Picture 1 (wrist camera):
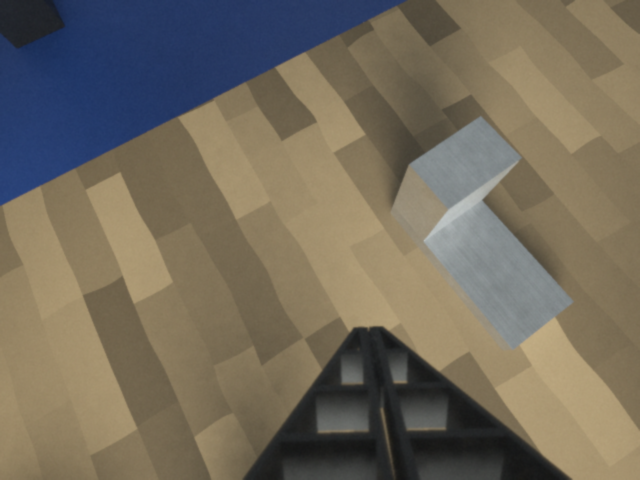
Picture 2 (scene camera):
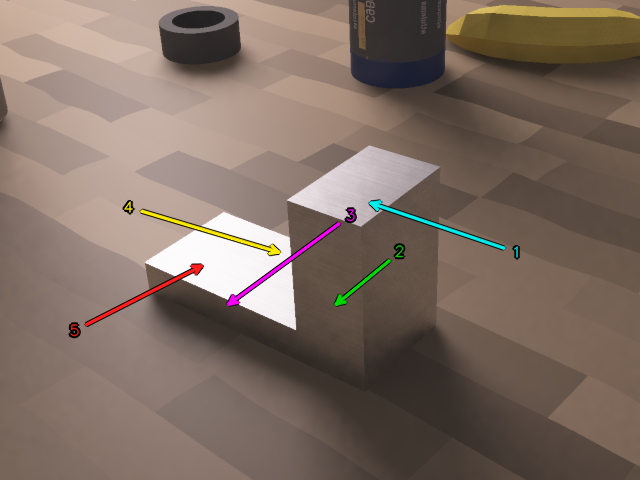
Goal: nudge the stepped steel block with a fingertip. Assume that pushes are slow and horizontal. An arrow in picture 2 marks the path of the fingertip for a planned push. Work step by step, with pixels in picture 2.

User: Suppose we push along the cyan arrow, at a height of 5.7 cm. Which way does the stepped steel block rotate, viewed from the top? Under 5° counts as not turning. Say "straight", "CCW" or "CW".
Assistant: Center of mass: [325, 271]
Path: [503, 248] to [371, 203]
The line of the push goes through the center of mass.
That leaves almost no lever to turn it.
Answer: straight
